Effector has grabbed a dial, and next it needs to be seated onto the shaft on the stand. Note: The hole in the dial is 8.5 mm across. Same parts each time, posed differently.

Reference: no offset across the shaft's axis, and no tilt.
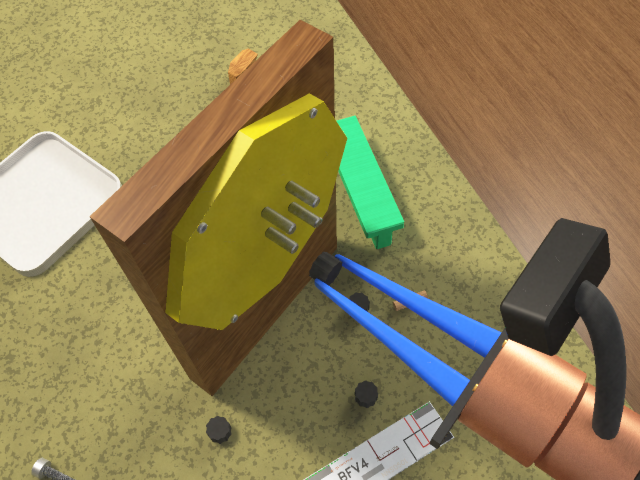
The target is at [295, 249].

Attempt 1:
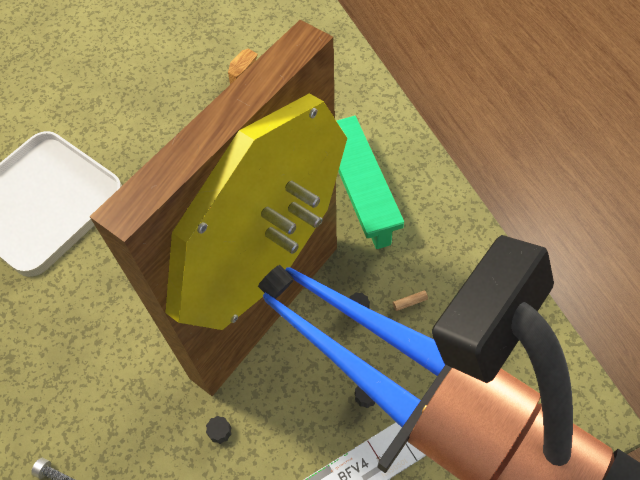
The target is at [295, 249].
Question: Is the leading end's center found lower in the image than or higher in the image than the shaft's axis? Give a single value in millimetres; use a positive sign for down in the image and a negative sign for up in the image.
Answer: 24.4
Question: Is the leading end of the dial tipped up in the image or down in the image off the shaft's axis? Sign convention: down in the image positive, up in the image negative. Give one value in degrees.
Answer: -11
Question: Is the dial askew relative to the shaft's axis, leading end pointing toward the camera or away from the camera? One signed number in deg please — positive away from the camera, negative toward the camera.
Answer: -13
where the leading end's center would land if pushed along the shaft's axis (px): [264, 272]

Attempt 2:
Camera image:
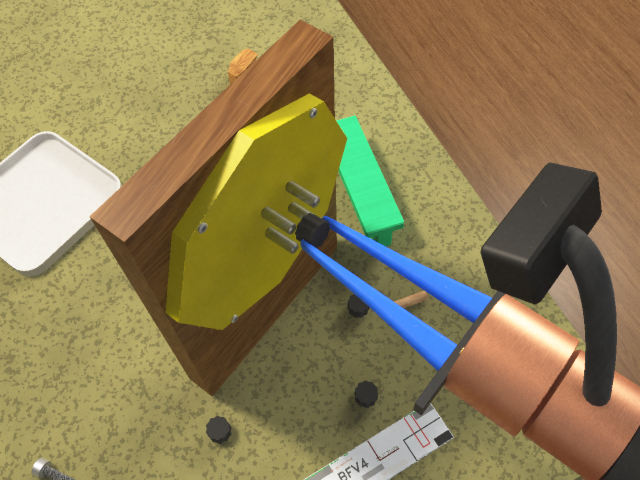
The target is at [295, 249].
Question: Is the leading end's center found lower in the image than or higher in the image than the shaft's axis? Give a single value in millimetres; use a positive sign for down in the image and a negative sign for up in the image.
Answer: -16.2
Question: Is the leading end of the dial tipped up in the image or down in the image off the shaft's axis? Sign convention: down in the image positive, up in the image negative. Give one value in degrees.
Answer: 2
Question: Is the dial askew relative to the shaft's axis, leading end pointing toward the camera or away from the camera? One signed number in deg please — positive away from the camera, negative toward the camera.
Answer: 7
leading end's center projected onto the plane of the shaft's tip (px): [300, 223]

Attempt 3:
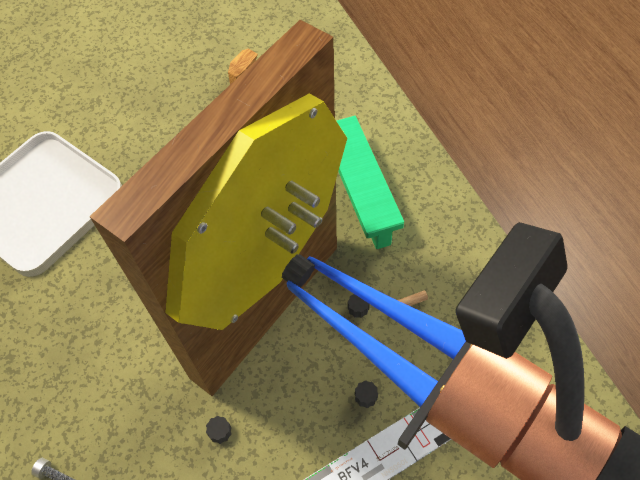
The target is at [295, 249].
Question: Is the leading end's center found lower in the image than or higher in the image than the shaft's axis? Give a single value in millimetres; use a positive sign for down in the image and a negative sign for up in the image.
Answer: 11.3
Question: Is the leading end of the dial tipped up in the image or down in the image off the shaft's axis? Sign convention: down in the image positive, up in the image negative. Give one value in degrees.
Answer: -2
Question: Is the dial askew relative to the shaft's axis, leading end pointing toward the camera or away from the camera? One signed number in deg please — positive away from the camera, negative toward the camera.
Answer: -6
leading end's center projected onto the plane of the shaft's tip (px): [286, 262]

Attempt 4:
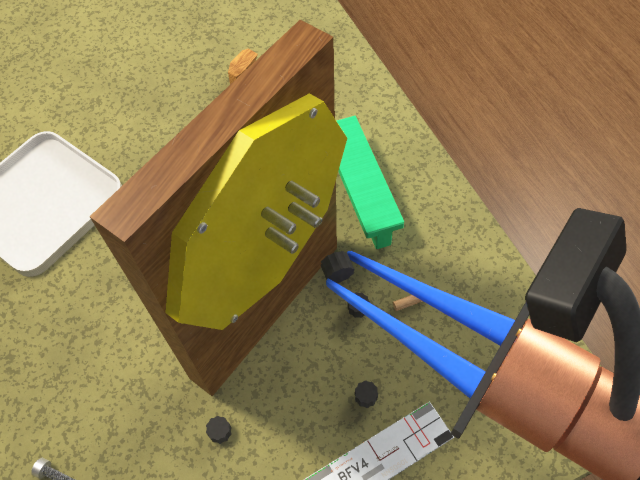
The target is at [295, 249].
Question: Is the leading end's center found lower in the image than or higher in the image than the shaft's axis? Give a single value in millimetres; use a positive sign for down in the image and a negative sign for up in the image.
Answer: -8.5
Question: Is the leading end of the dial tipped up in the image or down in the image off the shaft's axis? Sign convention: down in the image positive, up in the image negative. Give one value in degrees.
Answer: -30
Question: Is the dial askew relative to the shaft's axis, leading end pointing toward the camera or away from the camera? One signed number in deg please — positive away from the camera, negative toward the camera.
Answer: 13
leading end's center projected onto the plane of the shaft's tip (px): [306, 241]

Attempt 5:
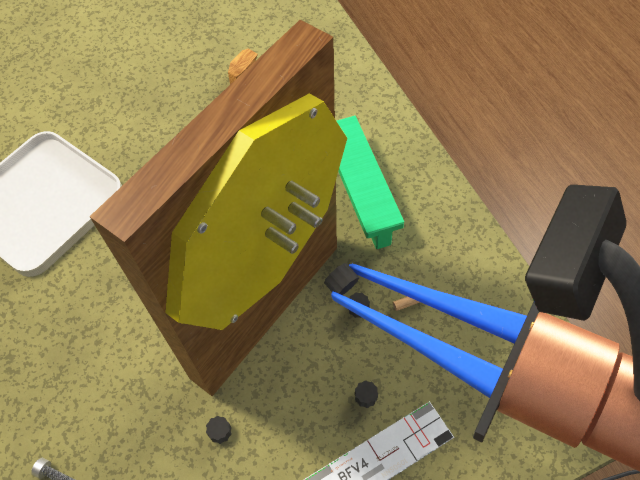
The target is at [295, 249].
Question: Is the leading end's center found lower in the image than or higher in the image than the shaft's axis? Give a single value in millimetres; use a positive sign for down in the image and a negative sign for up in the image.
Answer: -1.3
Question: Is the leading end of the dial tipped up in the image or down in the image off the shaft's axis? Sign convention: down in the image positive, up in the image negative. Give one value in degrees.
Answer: -15
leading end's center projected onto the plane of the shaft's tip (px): [297, 248]

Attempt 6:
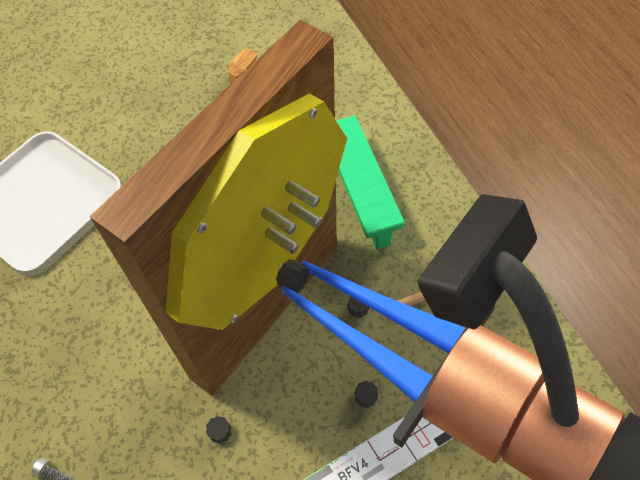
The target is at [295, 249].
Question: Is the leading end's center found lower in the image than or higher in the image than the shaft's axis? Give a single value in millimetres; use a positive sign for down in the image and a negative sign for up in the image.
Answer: 16.8
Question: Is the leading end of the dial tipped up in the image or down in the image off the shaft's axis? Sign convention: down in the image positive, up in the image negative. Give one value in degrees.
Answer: 3
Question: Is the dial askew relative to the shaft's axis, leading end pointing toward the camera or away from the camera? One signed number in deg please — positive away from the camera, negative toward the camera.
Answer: 7
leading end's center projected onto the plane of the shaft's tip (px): [283, 270]
